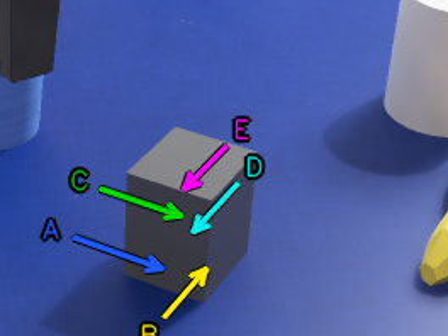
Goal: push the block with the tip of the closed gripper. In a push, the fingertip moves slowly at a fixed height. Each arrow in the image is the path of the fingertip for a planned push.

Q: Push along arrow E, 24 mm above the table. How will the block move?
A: It slides, and turns counterclockwise by about 10° (seen from above).
